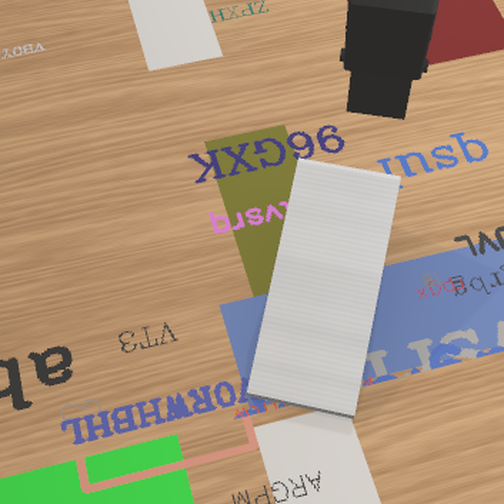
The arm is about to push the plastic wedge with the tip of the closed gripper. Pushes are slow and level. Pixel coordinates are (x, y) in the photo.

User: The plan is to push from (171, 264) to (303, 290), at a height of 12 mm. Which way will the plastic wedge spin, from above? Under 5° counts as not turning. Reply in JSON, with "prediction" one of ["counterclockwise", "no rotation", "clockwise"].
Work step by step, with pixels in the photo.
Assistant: In the photo, it goes mostly right.
The center of mass is at (330, 264).
The push's line passes below the center of mass.
Pushing right, below the center of mass, turns it counterclockwise.
Answer: {"prediction": "counterclockwise"}
